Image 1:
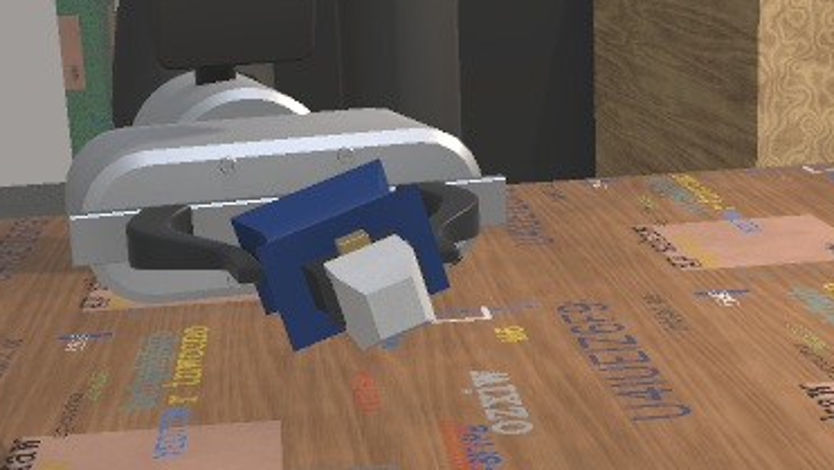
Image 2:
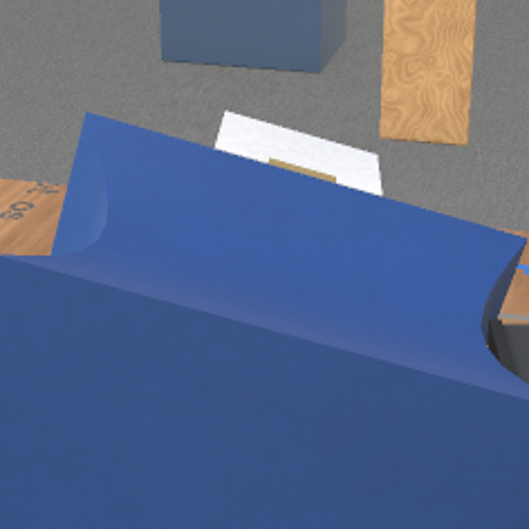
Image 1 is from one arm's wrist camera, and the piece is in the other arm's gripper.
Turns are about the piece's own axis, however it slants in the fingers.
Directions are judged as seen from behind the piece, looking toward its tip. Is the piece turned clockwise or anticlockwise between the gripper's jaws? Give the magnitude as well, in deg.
17° clockwise
